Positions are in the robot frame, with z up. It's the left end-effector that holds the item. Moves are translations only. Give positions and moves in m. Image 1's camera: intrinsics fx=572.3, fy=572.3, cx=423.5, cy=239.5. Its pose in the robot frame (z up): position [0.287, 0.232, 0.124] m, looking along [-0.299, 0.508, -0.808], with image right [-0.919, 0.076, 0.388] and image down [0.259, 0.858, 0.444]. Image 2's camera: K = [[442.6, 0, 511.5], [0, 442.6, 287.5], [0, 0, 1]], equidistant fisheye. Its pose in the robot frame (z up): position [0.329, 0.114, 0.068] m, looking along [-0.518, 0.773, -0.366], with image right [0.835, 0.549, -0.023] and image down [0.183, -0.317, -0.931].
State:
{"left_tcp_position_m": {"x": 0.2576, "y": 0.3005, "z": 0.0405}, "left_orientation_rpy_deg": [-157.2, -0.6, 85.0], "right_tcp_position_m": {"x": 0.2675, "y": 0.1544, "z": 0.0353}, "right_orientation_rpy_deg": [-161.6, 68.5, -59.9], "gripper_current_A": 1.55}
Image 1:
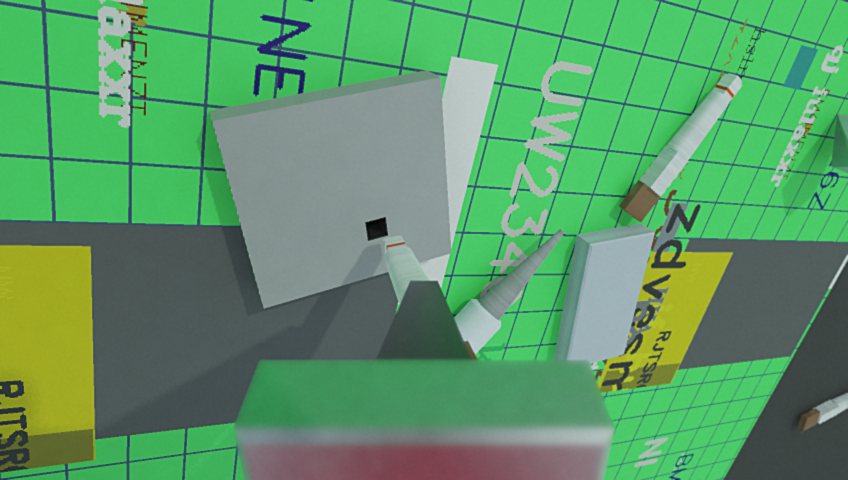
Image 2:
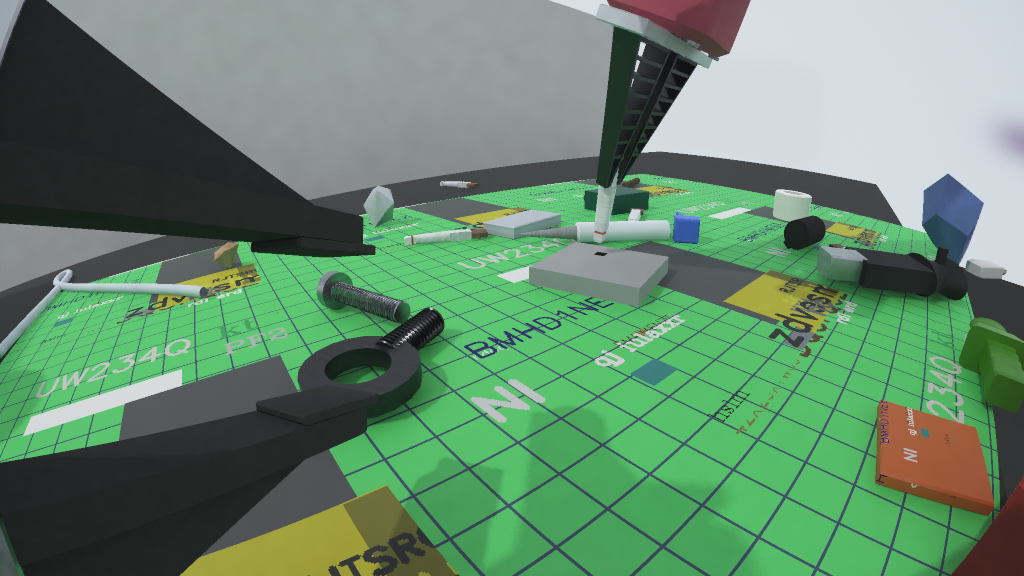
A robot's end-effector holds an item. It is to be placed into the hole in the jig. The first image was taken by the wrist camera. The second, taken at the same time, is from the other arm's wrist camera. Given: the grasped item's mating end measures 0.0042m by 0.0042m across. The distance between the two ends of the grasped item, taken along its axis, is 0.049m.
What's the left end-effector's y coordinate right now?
0.3005

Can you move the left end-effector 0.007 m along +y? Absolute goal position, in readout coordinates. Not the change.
{"x": 0.2576, "y": 0.3075, "z": 0.0405}

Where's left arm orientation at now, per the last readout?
[-157.2, -0.6, 85.0]
